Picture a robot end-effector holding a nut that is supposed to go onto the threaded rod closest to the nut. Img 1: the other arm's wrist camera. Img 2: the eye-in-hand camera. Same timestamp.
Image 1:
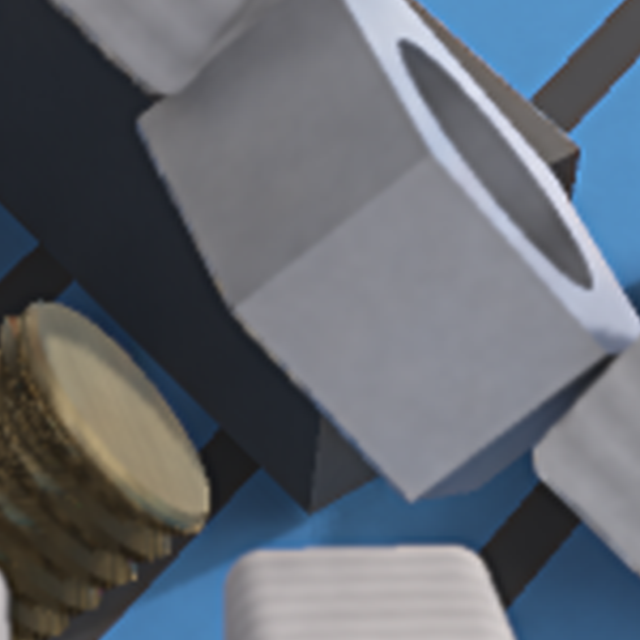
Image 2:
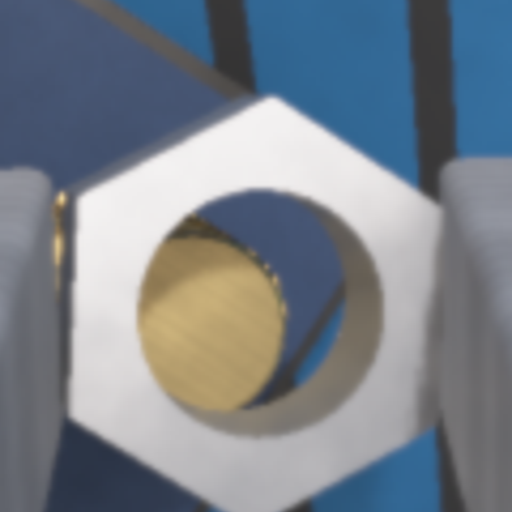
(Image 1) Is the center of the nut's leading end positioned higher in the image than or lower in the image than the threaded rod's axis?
Lower
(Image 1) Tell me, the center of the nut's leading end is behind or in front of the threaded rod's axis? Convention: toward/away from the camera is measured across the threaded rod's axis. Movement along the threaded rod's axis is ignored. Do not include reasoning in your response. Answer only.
Behind
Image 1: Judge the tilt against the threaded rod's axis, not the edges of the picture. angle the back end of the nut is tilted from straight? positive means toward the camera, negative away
-2°
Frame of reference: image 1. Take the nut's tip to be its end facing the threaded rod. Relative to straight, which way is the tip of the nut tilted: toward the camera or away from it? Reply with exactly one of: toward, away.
toward
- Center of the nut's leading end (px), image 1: (304, 314)
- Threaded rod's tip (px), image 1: (124, 408)
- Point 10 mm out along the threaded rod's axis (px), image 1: (308, 263)
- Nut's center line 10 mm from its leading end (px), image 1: (492, 167)
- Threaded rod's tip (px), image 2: (190, 329)
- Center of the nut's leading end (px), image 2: (231, 295)
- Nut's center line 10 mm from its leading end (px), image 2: (261, 313)
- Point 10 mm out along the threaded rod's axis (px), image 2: (215, 353)
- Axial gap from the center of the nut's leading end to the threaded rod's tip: 7.9 mm
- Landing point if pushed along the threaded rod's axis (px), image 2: (210, 279)
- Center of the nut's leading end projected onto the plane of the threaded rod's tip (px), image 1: (162, 425)
